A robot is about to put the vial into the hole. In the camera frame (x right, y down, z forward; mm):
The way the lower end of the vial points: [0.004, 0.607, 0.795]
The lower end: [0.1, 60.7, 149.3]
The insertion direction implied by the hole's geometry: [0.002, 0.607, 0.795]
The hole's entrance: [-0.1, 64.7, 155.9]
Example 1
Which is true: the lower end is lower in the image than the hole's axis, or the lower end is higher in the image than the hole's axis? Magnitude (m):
Lower, 0.0008 m
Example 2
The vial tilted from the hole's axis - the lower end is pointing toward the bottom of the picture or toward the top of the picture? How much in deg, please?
0 degrees
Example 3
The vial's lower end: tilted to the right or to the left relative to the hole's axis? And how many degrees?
0 degrees
